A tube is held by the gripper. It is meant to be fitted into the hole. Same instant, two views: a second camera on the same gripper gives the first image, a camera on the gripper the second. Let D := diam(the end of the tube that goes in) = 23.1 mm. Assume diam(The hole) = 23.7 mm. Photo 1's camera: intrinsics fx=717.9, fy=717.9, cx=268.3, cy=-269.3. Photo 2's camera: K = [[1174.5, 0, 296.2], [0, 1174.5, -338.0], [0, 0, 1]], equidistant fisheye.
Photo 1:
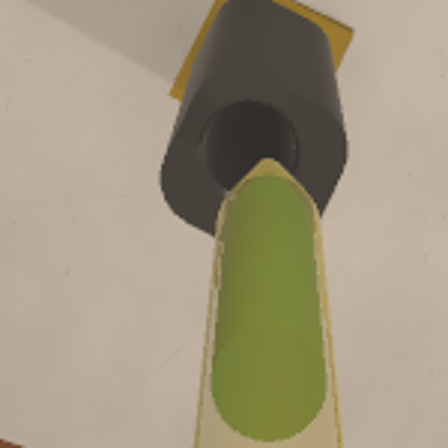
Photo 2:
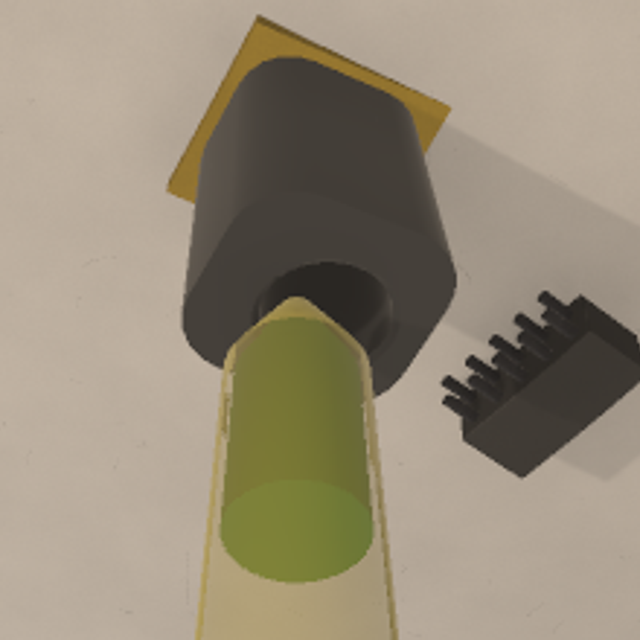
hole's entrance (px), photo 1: (248, 150)
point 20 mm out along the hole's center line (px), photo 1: (244, 197)
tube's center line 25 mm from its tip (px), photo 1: (268, 240)
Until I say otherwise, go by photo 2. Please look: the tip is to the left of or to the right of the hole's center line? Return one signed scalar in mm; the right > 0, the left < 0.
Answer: -5.0
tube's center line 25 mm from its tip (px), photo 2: (296, 391)
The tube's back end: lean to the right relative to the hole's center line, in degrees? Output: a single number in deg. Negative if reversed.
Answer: -1
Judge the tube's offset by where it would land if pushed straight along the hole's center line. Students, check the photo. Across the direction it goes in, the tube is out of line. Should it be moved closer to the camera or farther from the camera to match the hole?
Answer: Farther
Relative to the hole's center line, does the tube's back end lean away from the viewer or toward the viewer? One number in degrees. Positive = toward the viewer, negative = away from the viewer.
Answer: +3
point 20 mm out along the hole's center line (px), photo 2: (331, 387)
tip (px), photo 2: (296, 310)
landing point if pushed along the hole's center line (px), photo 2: (296, 304)
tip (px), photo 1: (268, 169)
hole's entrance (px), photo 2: (326, 320)
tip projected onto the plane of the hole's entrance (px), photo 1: (268, 165)
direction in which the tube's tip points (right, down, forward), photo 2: [0.00, 0.00, 1.00]
